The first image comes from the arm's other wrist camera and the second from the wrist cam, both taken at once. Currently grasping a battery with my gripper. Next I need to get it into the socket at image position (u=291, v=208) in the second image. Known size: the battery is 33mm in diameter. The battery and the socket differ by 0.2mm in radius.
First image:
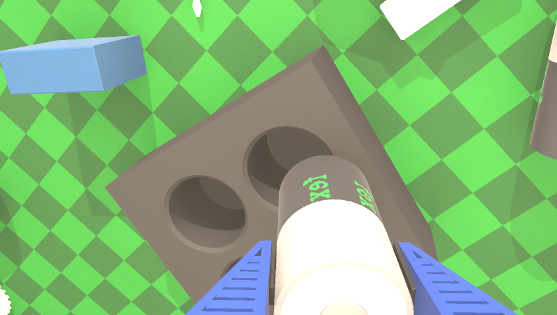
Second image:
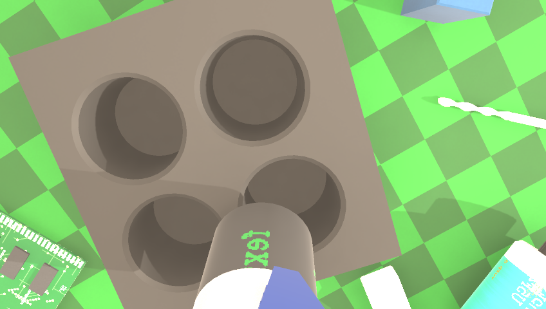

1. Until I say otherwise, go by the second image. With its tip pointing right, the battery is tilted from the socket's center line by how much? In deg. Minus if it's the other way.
+4
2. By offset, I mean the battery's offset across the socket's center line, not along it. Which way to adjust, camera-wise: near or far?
Near.
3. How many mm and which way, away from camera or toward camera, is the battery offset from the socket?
10.8 mm away from the camera.
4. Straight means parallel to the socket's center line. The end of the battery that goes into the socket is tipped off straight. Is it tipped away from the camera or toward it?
toward
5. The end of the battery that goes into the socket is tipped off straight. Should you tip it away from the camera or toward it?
away
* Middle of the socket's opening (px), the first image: (289, 172)
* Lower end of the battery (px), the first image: (323, 196)
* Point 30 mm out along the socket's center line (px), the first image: (271, 211)
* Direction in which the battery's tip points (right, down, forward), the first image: [0.02, -0.39, 0.92]
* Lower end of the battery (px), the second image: (262, 245)
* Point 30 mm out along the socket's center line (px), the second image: (299, 247)
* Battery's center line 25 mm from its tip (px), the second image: (257, 298)
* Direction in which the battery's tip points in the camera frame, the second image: [0.03, -0.39, 0.92]
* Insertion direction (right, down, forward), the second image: [-0.02, -0.23, 0.97]
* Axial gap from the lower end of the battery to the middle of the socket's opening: 3.8 mm
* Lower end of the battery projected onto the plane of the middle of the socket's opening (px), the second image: (262, 240)
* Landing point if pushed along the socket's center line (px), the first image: (325, 191)
